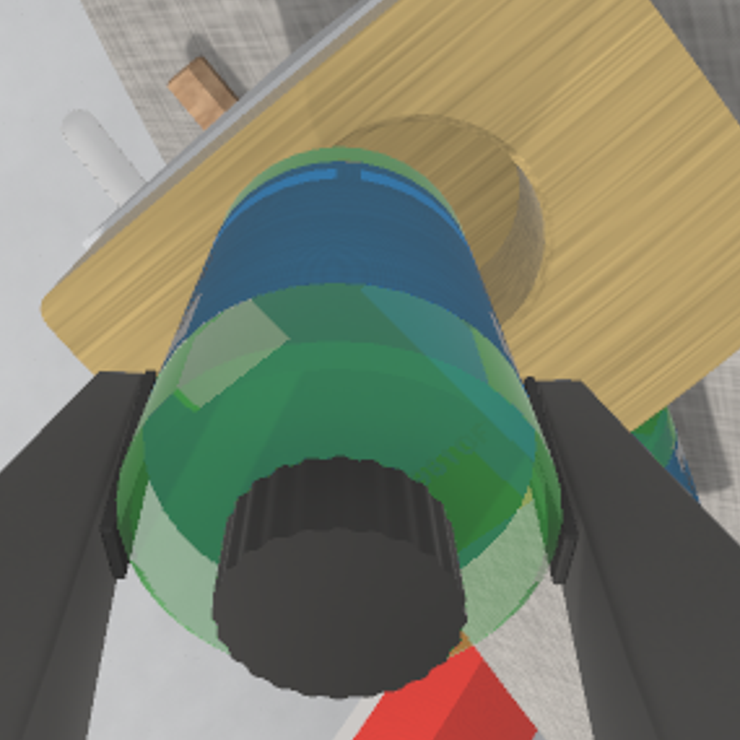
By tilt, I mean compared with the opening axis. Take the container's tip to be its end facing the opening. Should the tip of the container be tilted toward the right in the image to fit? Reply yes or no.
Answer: yes
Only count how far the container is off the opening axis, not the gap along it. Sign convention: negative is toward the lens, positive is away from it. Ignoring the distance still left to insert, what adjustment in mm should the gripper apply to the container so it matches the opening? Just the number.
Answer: 1.0
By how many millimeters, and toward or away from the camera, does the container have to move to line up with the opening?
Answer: 1.0 mm away from the camera.
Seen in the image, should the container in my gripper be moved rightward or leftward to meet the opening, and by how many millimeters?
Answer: Rightward, 16.0 mm
